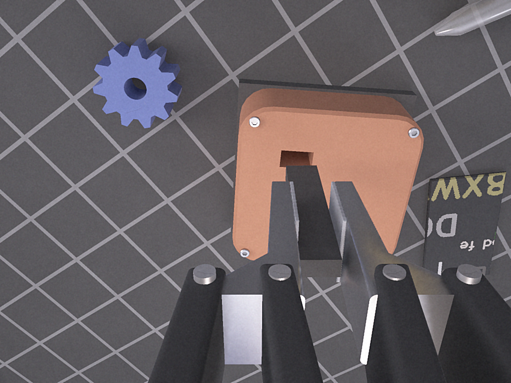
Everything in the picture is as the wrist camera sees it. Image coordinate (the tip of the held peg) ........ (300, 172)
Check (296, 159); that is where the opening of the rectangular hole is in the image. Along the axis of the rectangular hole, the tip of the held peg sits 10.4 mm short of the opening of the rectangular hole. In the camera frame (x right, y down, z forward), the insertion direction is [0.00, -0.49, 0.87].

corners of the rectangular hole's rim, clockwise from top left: (281, 150), (313, 152), (311, 168), (279, 166)
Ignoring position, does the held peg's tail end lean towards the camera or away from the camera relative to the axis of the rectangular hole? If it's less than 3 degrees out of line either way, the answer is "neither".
neither
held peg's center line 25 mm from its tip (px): (308, 210)
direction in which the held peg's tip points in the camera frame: [-0.01, -0.49, 0.87]
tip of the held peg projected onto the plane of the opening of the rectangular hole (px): (298, 159)
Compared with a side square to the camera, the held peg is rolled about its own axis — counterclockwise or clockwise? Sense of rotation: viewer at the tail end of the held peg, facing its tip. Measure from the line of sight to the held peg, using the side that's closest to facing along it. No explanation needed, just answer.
clockwise
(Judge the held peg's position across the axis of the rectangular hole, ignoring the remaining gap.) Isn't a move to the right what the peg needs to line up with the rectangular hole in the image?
No
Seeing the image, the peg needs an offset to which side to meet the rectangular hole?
The left
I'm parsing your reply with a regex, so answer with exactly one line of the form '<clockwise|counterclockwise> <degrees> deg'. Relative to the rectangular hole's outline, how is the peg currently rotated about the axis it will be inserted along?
counterclockwise 4 deg
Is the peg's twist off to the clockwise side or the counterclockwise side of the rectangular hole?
counterclockwise
